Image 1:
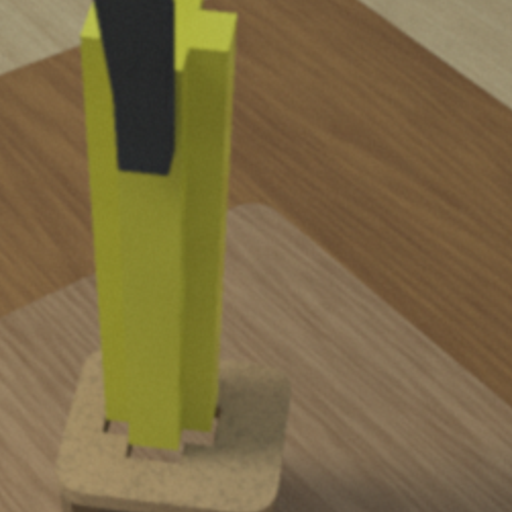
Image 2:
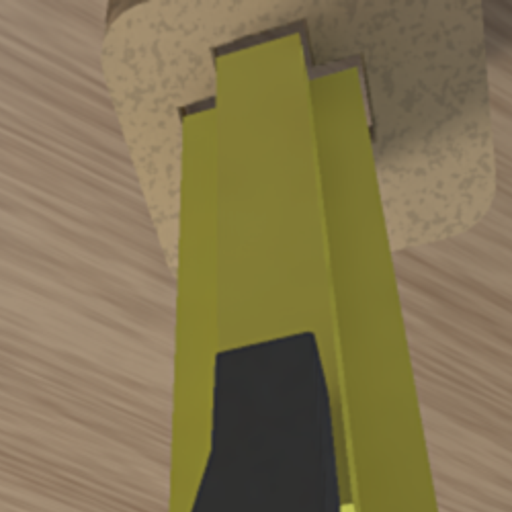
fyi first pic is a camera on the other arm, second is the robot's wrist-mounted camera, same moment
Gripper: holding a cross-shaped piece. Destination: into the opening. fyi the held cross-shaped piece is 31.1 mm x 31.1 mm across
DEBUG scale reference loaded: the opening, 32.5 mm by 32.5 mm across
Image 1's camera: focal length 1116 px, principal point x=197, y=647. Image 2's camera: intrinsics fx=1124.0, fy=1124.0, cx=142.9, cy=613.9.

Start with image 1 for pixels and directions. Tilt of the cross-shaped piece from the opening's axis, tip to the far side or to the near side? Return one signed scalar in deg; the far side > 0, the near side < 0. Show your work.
Tip at x=162, y=408
50 mm back along its center line: x=161, y=270
If it were straight, that would be at x=161, y=270
The difference has a component of 0.4 px to the far side
At about 2.62 px/mm, that's 0.4 / 2.62 = 0.2 mm
Its back end leans asin(0.2 / 50) = 0° that way
=> 0

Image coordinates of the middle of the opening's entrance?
x=162, y=418

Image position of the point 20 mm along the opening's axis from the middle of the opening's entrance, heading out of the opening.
x=162, y=368

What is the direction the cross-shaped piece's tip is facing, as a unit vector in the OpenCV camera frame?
[-0.02, 0.53, 0.85]

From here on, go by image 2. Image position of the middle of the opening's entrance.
x=278, y=124

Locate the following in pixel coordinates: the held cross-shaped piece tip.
x=277, y=130

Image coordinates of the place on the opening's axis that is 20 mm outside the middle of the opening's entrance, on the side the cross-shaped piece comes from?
x=282, y=181

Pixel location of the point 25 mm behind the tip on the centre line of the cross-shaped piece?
x=282, y=204

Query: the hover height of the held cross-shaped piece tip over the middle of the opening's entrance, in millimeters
3.4

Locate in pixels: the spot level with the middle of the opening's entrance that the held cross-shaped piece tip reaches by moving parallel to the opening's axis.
x=276, y=121

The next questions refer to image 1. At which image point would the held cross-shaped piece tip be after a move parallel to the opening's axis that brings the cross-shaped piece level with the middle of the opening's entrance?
x=162, y=416
